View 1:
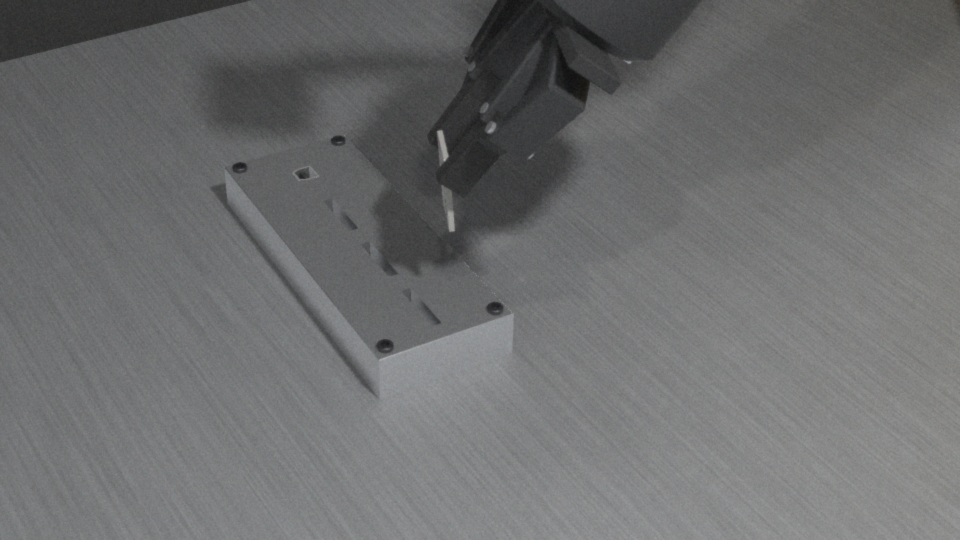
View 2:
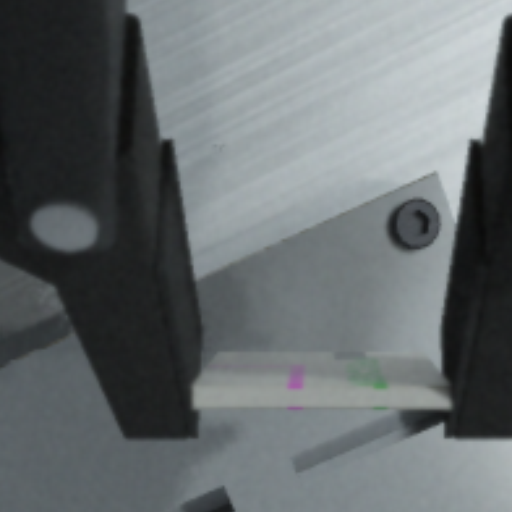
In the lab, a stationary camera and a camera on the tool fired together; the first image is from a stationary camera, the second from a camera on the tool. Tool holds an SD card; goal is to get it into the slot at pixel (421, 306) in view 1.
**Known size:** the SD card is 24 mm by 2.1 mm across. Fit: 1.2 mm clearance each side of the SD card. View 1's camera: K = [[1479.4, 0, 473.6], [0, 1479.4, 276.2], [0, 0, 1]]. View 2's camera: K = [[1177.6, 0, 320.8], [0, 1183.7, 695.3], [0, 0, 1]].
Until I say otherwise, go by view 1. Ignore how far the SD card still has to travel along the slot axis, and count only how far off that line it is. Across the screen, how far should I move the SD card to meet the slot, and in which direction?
11 mm to the left
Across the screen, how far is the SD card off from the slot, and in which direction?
11 mm to the right
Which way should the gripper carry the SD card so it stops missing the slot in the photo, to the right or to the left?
It should carry it to the left.
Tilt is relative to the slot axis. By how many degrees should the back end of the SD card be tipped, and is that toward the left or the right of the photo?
4°, toward the right.
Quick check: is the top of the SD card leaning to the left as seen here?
Yes.
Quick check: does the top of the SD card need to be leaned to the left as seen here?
No.
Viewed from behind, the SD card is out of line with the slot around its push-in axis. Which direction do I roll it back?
Counterclockwise
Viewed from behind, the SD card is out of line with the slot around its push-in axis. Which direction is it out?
Clockwise
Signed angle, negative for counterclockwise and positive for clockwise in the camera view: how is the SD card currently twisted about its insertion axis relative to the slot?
23°
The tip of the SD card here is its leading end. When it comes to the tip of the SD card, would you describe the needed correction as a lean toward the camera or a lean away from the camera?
Away
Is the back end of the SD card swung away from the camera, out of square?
Yes
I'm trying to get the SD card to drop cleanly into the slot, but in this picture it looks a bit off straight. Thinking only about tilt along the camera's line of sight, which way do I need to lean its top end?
Toward the camera
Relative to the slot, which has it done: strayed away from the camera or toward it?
away
